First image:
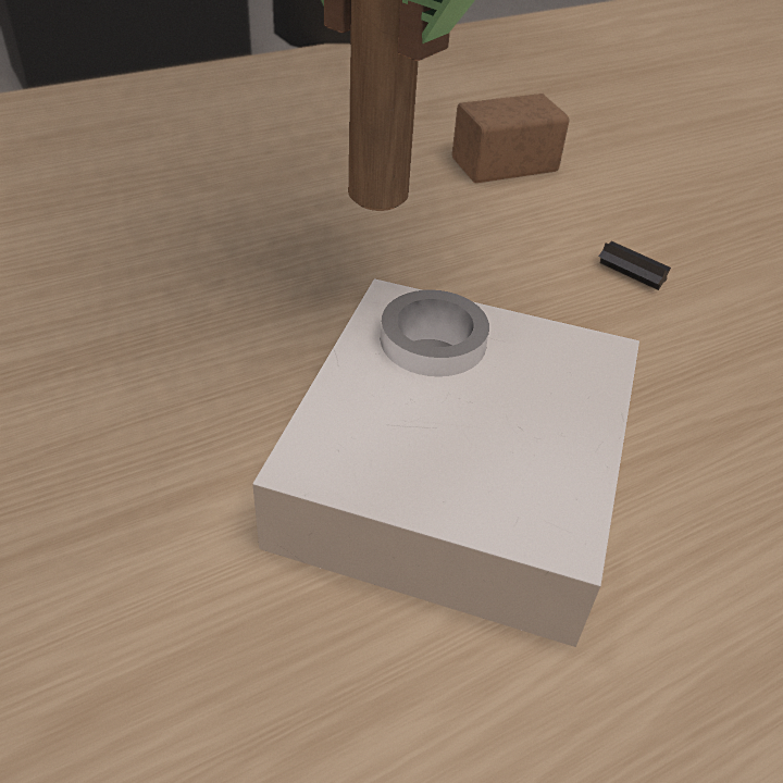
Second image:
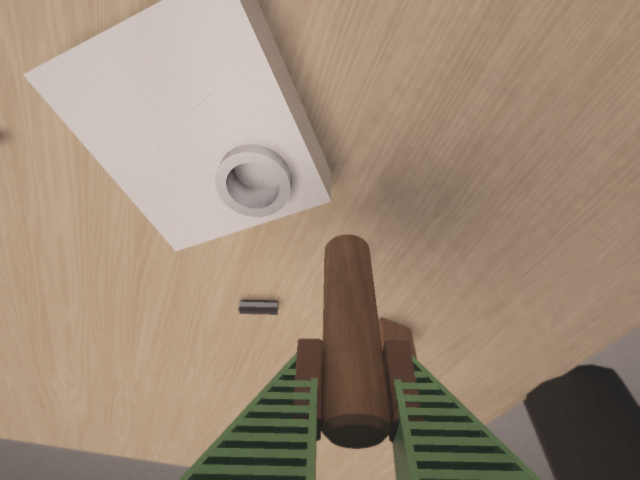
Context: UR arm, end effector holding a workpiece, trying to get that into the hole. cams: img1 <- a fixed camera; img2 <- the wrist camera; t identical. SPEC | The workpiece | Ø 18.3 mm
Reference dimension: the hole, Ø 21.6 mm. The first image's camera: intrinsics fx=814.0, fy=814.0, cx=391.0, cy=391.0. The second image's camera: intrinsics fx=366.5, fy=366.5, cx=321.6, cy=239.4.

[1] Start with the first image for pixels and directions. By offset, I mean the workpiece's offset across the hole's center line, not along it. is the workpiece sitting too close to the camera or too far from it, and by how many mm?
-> too far from the camera, 38.5 mm
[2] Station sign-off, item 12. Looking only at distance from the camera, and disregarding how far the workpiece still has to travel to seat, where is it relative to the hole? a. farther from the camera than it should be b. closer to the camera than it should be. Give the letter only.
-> a
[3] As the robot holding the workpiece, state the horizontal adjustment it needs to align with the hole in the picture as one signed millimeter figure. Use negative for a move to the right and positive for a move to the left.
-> -19.5 mm
